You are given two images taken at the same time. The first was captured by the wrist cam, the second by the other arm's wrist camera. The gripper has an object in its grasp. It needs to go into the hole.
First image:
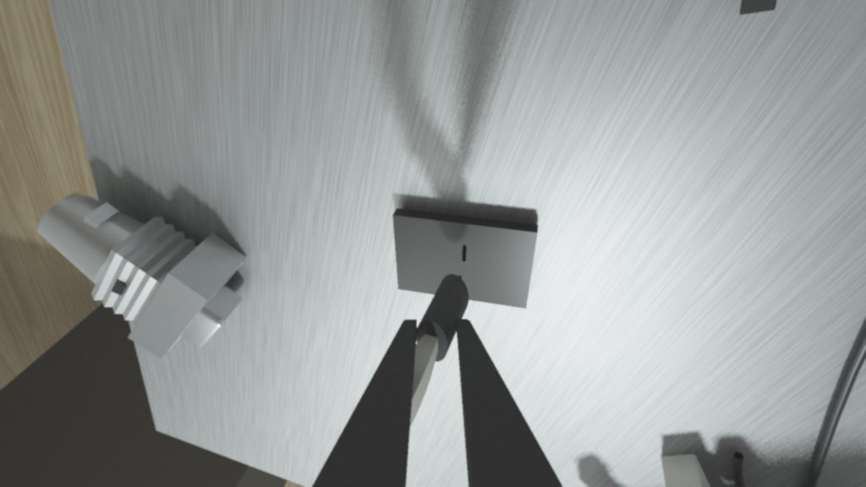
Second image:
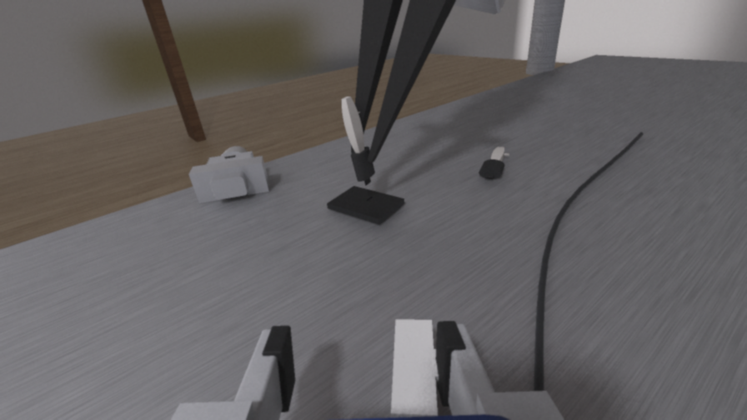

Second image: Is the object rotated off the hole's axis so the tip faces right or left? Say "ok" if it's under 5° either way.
Right
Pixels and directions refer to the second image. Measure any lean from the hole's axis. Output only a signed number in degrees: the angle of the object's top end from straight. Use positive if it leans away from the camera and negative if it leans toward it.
2
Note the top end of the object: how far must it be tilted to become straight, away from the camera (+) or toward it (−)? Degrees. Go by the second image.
-2°
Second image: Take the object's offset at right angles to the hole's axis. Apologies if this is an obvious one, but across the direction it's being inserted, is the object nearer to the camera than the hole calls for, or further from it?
nearer
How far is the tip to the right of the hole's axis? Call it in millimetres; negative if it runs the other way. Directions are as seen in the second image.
0.0
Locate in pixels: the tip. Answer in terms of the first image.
[460, 282]
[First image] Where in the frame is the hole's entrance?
[464, 253]
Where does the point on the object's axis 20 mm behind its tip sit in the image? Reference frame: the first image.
[438, 327]
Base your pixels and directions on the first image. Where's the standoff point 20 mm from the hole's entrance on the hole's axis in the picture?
[452, 291]
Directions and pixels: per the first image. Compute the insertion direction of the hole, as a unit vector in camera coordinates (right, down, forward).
[0.23, -0.58, 0.78]
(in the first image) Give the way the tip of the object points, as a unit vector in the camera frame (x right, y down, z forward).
[0.35, -0.61, 0.71]
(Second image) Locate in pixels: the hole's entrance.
[369, 198]
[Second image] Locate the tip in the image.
[368, 183]
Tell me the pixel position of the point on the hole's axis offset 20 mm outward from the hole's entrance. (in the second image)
[367, 174]
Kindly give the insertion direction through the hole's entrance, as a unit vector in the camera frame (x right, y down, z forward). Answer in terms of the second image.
[0.08, 0.86, 0.50]
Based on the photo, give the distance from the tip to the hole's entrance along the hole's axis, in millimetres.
13.6
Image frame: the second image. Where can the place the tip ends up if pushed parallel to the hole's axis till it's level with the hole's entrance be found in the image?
[369, 199]
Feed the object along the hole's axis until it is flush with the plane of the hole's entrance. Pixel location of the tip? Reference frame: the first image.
[467, 257]
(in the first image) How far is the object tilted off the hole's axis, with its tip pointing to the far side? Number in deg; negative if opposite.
-5
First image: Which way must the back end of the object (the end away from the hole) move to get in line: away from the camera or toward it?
Toward it
